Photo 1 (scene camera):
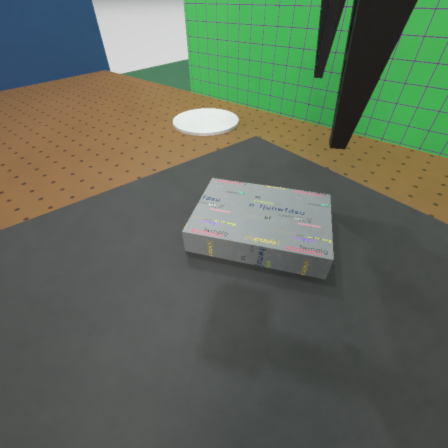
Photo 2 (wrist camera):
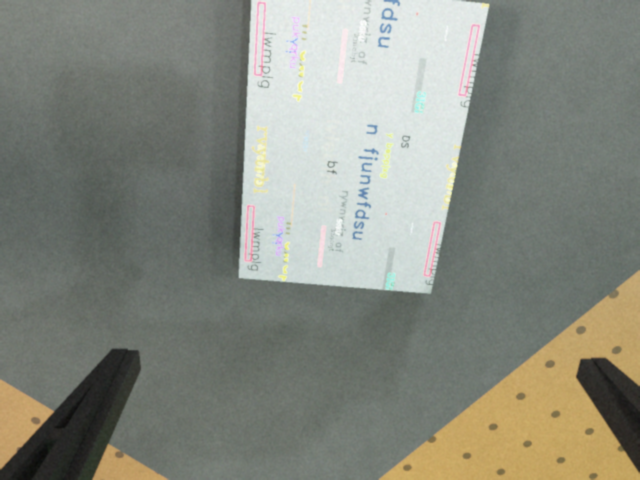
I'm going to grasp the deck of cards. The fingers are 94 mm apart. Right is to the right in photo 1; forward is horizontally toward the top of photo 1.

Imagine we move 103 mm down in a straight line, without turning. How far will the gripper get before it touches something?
About 96 mm
